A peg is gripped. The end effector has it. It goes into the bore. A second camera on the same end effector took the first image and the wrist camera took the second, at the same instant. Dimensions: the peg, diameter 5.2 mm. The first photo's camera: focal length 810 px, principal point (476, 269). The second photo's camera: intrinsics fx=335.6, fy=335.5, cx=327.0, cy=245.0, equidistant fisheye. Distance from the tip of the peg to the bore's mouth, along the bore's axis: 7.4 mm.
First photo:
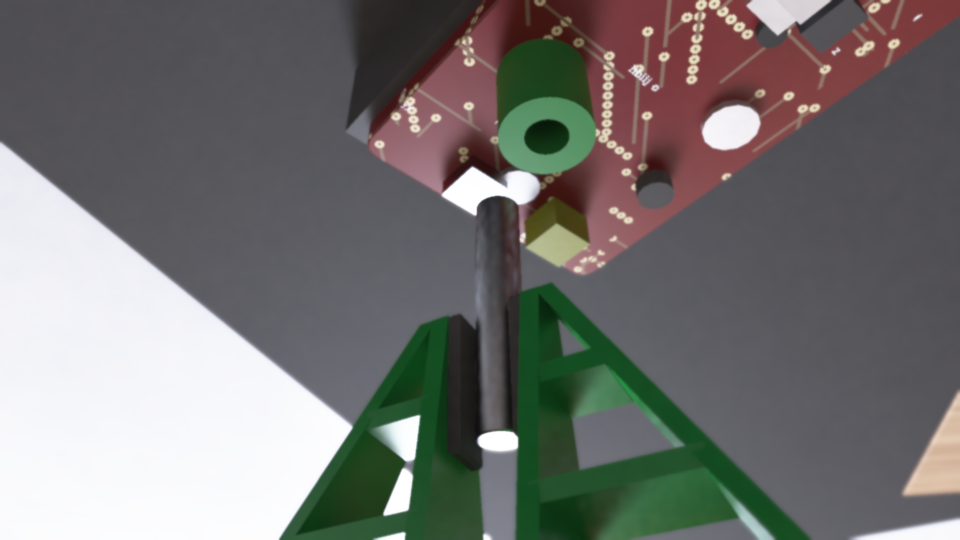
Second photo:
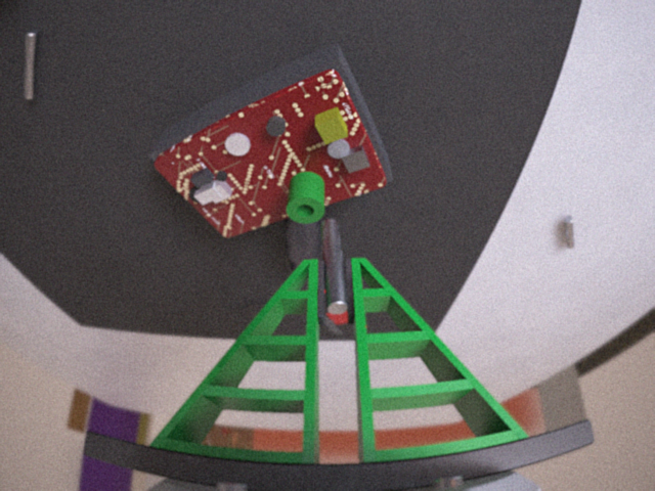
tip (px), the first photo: (497, 207)
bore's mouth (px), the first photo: (546, 137)
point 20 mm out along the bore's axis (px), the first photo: (557, 258)
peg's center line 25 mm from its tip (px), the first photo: (500, 397)
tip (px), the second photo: (329, 225)
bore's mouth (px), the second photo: (305, 210)
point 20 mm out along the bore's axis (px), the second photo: (302, 262)
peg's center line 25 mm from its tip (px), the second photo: (336, 292)
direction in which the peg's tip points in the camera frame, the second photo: [-0.06, -0.71, 0.70]
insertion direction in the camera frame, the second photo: [0.00, -0.79, 0.61]
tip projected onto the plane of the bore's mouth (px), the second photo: (329, 207)
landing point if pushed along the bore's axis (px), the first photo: (496, 166)
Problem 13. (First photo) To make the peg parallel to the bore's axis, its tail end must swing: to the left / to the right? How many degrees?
right, 1°
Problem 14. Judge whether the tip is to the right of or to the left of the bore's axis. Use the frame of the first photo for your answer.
left
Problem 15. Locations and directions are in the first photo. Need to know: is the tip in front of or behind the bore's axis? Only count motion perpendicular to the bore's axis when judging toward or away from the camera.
behind
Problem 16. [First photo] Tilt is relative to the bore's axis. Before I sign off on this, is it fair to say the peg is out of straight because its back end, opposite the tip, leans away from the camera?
Yes
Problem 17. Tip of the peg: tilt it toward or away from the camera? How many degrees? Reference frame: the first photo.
Away, 7°
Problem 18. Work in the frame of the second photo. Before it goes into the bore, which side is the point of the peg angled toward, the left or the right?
It's angled toward the left.
